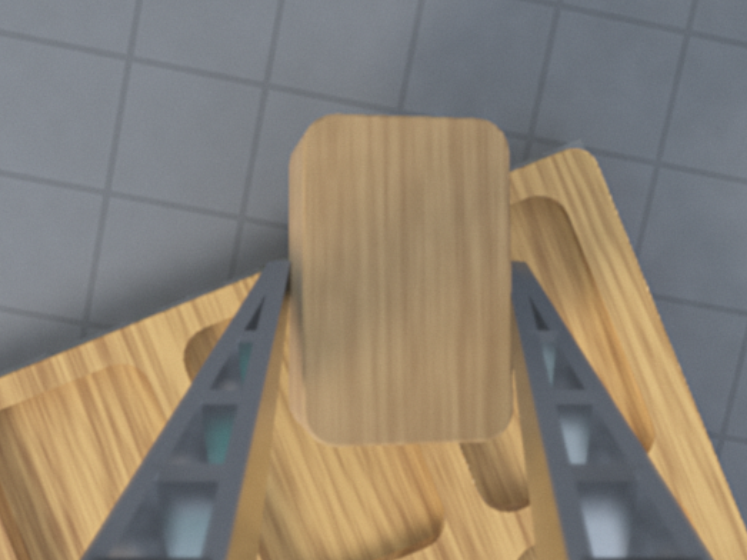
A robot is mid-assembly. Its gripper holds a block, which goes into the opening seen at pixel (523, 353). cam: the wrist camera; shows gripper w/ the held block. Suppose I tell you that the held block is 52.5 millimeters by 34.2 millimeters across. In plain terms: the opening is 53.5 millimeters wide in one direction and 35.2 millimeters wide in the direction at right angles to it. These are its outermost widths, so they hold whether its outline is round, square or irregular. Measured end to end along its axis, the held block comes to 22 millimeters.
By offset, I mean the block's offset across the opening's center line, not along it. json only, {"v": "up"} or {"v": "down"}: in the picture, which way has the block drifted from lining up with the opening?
{"v": "up"}

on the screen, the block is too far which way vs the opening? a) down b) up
b

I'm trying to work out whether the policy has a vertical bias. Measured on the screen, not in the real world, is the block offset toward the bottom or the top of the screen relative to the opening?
Top

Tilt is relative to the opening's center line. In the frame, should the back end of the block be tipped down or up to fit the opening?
down

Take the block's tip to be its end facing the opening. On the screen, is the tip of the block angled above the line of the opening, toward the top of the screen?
No

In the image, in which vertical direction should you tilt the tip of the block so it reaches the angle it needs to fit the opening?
Up

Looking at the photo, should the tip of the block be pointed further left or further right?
It should be pointed further right.

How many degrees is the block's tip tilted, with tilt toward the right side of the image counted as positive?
-12°

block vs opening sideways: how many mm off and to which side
26 mm, left

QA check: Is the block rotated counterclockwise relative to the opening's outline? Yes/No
No

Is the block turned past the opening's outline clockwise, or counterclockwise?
clockwise
